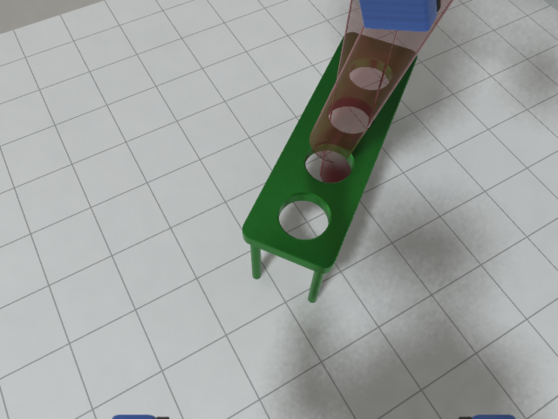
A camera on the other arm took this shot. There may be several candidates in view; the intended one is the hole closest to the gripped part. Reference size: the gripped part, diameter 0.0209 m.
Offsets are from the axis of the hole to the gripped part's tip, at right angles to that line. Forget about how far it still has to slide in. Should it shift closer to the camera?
Yes
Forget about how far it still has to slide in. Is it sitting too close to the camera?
No
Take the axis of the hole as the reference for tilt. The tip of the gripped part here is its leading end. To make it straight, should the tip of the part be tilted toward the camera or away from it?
The tip should be tilted 2° toward the camera.
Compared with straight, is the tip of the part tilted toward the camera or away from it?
The tip is tilted 2° away from the camera.
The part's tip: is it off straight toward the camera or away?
Away, by 2°.
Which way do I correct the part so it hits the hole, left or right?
right
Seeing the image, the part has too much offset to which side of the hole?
The left
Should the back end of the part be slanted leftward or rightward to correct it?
It should be slanted leftward.
